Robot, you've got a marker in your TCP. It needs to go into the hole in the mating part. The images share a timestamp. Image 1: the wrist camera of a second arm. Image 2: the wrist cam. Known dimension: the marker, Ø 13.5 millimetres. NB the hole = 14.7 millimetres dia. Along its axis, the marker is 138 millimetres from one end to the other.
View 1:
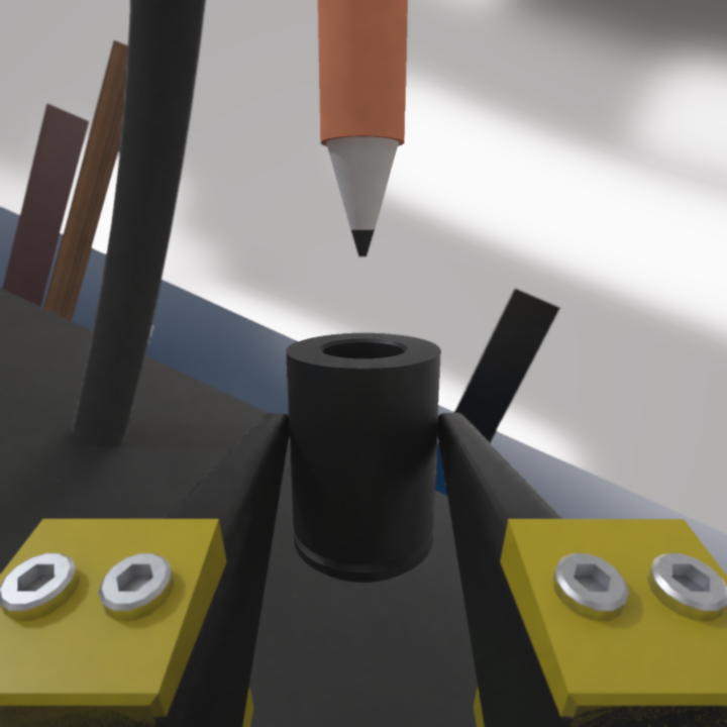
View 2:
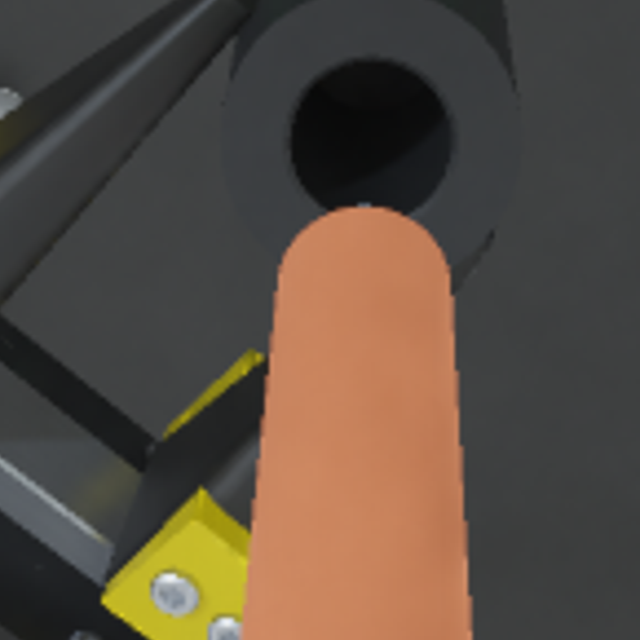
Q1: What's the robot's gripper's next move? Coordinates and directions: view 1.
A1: It's lined up and straight, so slide it straight in.
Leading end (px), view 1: [362, 256]
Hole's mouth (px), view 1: [363, 347]
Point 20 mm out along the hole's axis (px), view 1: [363, 231]
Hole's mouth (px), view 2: [370, 146]
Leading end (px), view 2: [365, 210]
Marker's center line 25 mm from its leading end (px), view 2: [363, 329]
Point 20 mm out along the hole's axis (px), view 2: [368, 227]
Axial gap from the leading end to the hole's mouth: 15.9 mm
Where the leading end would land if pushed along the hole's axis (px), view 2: [367, 147]
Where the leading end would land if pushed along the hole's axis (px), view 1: [362, 348]
